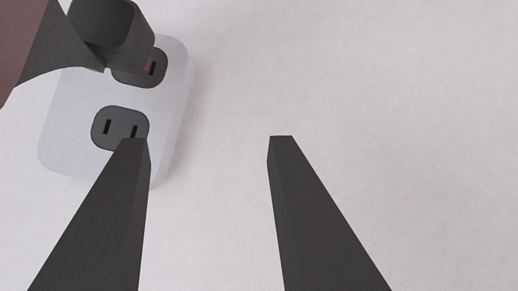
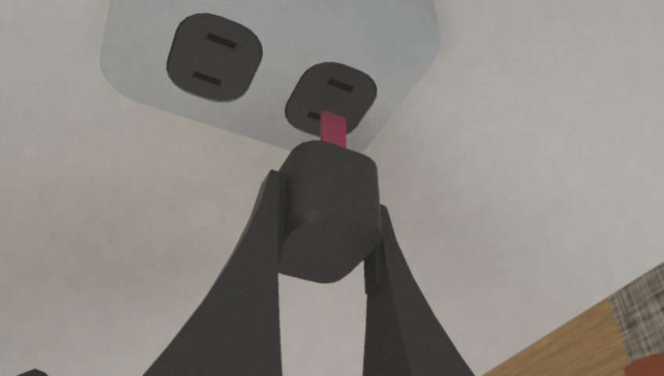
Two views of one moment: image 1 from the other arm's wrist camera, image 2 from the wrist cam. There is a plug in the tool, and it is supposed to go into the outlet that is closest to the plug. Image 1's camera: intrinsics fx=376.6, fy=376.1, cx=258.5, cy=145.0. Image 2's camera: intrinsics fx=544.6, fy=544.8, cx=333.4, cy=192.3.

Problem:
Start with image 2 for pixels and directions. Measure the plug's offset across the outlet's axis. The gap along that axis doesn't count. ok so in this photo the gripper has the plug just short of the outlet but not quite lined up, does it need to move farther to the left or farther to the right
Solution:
farther to the right
